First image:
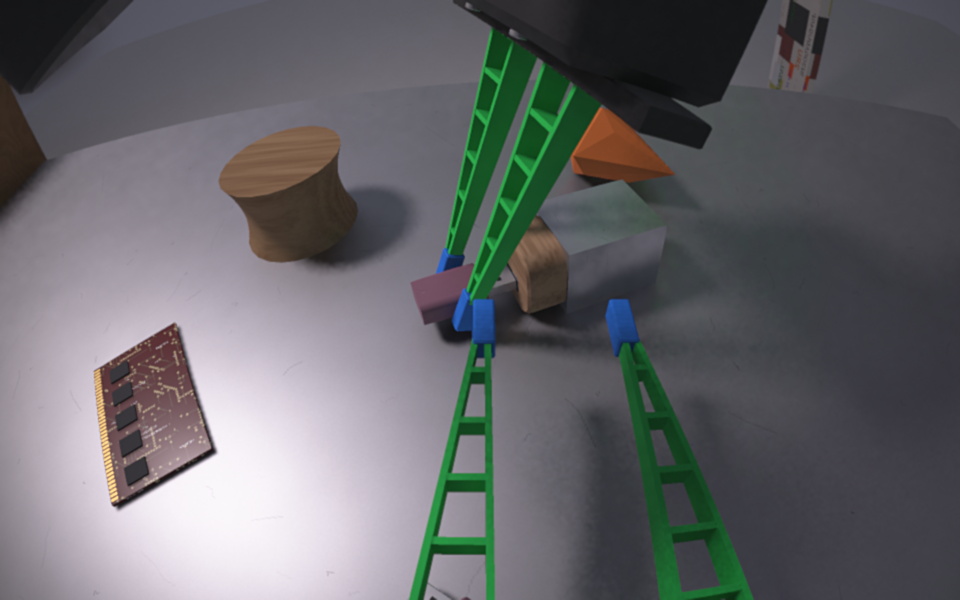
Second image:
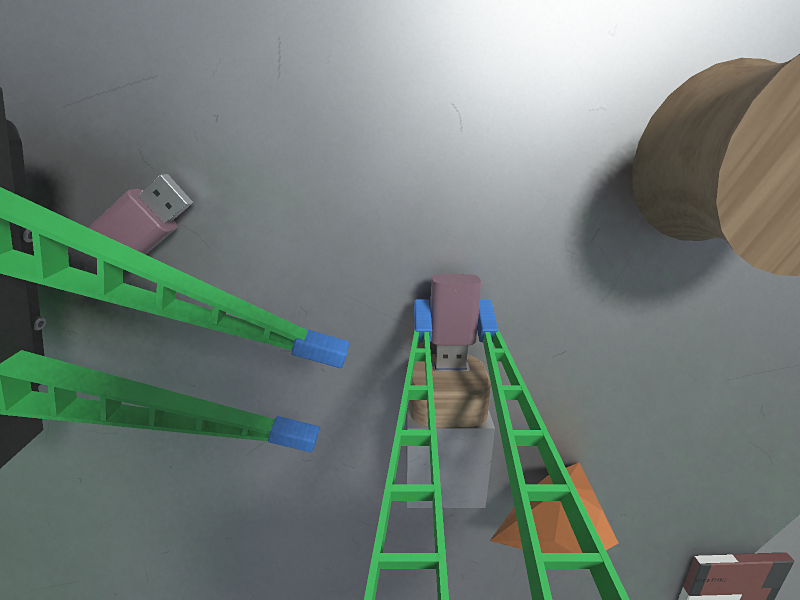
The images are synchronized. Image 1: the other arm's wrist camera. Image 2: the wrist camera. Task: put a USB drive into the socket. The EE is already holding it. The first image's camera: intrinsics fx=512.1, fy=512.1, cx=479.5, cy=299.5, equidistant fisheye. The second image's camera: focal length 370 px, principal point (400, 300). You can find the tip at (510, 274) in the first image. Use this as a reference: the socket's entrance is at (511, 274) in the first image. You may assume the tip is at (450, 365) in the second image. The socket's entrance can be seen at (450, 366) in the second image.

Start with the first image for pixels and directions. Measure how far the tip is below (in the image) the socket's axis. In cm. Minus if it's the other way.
0.00
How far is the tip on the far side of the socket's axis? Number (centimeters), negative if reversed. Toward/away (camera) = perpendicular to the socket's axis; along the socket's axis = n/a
0.00
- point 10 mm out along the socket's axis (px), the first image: (486, 282)
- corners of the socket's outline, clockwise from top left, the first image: (504, 259), (517, 280), (517, 290), (505, 268)
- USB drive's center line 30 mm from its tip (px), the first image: (435, 298)
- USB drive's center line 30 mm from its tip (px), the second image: (455, 296)
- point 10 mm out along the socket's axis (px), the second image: (451, 344)
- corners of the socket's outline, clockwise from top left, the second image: (434, 362), (465, 362), (467, 369), (435, 369)
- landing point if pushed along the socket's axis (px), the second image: (450, 366)
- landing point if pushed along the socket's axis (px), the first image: (511, 274)
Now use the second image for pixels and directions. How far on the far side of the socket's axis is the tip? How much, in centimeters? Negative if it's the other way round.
0.00
